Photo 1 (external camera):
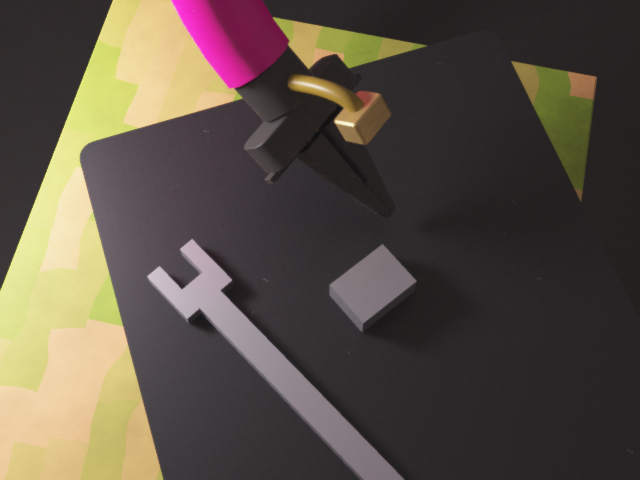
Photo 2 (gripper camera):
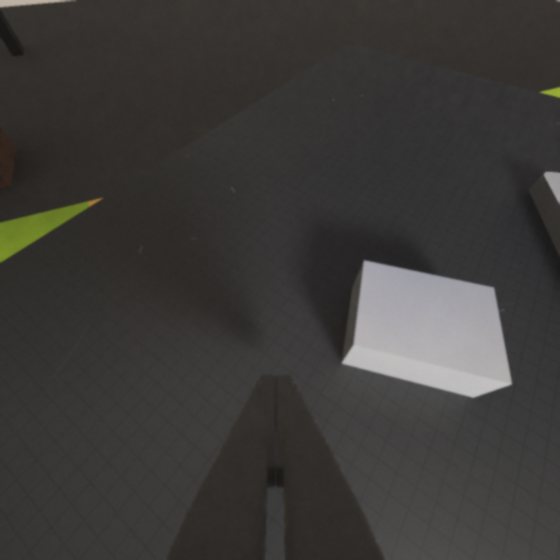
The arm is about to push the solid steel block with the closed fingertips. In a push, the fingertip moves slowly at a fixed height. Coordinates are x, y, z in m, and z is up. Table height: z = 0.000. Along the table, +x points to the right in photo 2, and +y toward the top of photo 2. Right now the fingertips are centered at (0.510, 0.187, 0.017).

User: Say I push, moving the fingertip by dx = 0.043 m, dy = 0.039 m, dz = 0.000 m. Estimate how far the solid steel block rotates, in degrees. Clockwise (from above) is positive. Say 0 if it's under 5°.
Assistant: 16

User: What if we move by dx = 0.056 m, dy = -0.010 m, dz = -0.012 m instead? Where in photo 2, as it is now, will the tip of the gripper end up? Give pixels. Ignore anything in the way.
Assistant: (404, 414)

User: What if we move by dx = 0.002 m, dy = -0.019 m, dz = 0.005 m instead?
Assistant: (280, 434)
